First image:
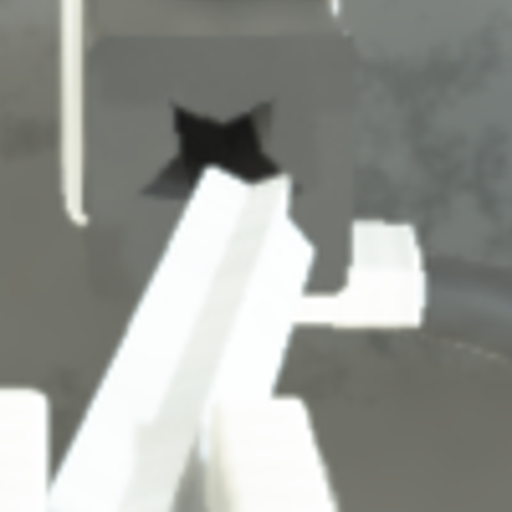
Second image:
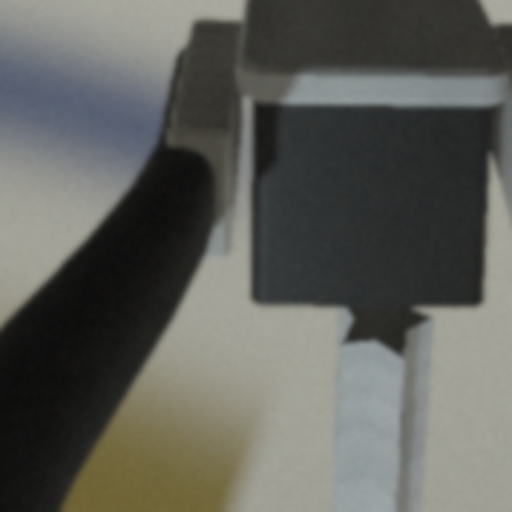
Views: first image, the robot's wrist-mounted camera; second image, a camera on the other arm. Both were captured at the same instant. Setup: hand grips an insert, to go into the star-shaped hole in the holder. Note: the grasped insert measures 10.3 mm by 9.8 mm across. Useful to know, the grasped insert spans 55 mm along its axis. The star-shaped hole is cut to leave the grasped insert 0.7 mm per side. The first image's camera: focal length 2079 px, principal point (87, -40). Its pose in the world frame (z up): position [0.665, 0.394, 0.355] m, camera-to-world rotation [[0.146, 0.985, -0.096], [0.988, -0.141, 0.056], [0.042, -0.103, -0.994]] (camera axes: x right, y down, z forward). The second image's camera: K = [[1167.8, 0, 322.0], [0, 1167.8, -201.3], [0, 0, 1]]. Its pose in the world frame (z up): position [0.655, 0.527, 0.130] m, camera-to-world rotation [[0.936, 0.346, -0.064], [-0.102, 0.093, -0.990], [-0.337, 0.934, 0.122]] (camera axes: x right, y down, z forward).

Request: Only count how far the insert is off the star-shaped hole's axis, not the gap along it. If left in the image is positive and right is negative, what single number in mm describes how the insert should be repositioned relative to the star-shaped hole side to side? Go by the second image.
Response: +2 mm
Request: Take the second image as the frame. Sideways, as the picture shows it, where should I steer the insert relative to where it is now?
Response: Further left
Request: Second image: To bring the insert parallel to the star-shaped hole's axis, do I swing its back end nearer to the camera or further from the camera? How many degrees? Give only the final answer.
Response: 13.8° nearer
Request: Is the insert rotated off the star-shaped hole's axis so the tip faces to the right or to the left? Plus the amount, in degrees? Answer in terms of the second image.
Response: 0.4° right
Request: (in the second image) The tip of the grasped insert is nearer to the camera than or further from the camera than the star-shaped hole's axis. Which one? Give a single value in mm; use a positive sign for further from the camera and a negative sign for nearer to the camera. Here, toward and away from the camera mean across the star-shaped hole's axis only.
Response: -1
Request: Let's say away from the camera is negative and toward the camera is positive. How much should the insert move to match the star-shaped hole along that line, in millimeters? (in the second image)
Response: -1 mm
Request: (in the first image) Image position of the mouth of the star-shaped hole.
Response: (221, 168)
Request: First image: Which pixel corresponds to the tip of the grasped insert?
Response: (247, 224)
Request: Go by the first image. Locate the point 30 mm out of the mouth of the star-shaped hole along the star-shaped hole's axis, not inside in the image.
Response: (261, 310)
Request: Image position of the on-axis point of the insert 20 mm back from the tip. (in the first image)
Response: (207, 324)
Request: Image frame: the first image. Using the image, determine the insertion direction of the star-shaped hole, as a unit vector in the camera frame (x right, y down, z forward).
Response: [-0.03, -0.22, 0.98]
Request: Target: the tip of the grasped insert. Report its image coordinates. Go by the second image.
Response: (381, 318)
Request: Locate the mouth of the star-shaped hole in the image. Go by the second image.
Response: (362, 246)
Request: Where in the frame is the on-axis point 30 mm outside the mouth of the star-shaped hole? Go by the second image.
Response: (354, 506)
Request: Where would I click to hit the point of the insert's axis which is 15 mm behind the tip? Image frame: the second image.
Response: (377, 423)
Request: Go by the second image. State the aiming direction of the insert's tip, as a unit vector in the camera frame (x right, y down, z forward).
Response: [0.01, -0.92, -0.38]
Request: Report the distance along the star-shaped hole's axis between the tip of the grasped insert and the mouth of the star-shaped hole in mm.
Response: 7 mm
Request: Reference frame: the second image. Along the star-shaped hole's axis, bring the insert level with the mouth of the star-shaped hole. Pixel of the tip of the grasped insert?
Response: (383, 253)
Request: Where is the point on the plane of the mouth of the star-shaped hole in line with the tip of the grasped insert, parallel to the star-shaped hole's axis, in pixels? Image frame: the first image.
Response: (238, 193)
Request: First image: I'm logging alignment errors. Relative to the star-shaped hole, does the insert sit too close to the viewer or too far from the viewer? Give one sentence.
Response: It sits too far from the viewer.
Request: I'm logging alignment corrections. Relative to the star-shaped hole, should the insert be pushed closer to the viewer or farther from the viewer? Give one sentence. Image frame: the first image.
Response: It should be pushed closer to the viewer.
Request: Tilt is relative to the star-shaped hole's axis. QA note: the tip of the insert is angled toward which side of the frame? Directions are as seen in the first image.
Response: Right
